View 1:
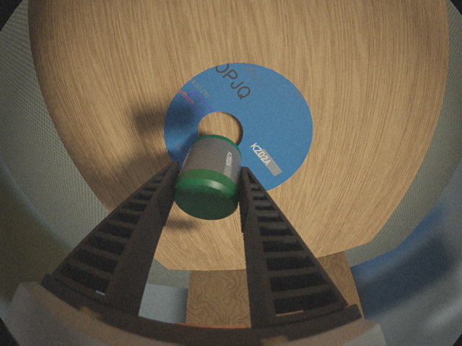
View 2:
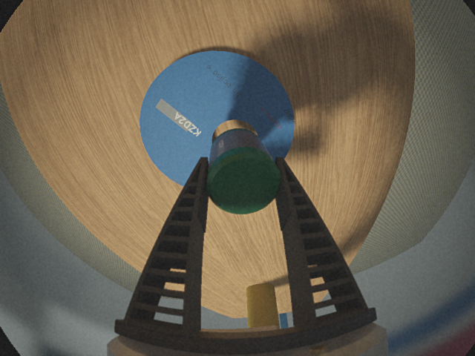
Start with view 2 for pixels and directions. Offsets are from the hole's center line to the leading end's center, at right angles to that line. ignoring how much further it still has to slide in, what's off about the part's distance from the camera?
it's too close
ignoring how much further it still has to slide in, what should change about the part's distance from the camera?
make it farther
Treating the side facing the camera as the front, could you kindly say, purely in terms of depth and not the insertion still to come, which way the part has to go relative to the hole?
Toward the back
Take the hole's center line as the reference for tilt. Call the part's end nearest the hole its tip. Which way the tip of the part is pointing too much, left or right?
It points too much to the left.
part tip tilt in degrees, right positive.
-4.4
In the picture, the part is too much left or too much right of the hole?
Too much right
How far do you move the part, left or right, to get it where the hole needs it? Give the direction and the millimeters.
1.5 mm left
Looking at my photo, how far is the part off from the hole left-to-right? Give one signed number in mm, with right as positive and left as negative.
+1.5 mm
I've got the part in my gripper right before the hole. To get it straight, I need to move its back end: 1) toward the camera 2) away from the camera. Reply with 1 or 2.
2
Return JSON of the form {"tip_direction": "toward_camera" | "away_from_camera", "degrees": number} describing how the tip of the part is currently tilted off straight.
{"tip_direction": "away_from_camera", "degrees": 6.1}
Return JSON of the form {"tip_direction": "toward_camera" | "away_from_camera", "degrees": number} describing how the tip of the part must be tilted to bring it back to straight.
{"tip_direction": "toward_camera", "degrees": 6.1}
